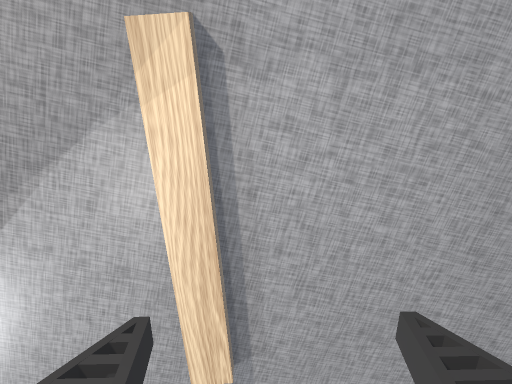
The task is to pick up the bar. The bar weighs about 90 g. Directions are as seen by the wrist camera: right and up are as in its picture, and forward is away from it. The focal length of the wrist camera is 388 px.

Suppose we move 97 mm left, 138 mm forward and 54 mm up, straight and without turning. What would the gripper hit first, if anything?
The bar

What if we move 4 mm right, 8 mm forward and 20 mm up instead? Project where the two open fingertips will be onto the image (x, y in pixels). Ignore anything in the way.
(170, 263) and (401, 259)

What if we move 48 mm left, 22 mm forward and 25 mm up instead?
(41, 244) and (252, 240)

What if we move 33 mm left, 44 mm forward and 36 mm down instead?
(104, 376) and (286, 372)
